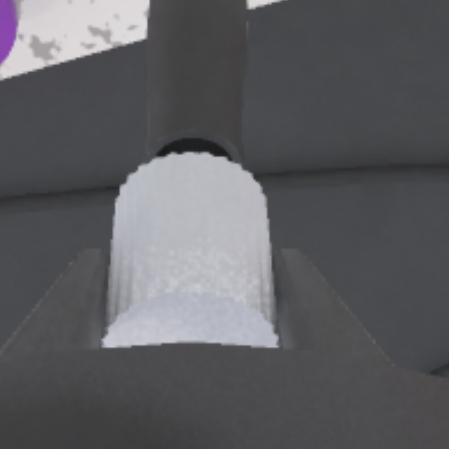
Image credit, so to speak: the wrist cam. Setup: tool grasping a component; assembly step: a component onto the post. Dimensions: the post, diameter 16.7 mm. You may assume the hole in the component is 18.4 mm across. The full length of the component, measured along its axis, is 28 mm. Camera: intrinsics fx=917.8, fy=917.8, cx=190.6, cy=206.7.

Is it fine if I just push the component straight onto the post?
No. Tilt the component's rear end 4 degrees farther from the camera, pivoting on its leading end. Move the component 0.4 cm farther from the camera. Then push it straight on.
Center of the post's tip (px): (193, 168)
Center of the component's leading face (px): (191, 211)
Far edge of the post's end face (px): (192, 203)
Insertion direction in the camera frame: [0.02, -0.71, 0.71]
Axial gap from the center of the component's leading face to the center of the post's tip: 1.4 cm
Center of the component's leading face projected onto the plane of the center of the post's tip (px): (192, 152)
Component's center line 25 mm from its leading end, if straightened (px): (186, 342)
